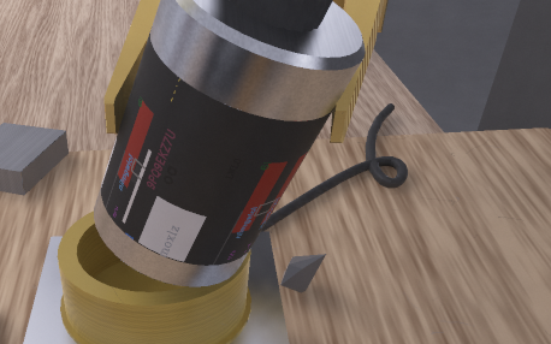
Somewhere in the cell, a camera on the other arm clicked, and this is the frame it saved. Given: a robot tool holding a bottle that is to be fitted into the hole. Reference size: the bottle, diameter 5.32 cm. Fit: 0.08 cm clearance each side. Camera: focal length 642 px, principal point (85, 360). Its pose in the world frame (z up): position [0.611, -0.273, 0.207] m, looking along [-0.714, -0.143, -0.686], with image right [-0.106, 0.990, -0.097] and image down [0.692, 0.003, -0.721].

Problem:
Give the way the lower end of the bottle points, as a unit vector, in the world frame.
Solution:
[-0.10, -0.35, -0.93]
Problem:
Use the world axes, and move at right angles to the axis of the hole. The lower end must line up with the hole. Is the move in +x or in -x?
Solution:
-x
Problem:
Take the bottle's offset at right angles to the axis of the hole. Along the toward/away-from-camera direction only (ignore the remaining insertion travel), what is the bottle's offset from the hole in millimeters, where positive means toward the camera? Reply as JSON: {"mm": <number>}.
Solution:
{"mm": 7}
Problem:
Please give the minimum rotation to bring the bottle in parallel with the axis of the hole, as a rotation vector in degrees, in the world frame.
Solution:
[20, -6, 0]
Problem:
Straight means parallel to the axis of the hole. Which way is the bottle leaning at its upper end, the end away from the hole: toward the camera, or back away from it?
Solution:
Toward the camera
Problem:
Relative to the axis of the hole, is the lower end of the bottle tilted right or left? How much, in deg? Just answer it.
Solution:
Left, 20°
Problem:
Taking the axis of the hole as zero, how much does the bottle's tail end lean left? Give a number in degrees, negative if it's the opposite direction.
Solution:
-20
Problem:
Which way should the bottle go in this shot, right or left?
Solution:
It should go left.
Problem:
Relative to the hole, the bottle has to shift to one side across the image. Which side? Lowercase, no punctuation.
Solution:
left
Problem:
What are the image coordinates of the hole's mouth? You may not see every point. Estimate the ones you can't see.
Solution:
(152, 245)
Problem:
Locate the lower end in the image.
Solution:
(167, 233)
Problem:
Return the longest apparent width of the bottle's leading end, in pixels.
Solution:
145 px
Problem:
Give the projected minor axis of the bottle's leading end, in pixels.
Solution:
88 px
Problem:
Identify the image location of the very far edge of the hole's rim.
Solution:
(152, 205)
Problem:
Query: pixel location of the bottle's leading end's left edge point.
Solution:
(98, 216)
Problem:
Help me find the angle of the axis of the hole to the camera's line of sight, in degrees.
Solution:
56°
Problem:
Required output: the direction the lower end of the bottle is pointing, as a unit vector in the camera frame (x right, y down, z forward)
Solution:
[-0.24, 0.60, 0.76]
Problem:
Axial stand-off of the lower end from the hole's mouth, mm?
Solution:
9 mm
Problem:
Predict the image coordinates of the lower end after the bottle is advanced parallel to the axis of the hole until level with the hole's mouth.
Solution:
(168, 255)
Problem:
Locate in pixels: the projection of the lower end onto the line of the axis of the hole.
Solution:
(151, 223)
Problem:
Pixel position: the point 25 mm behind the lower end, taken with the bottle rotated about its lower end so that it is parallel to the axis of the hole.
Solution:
(167, 165)
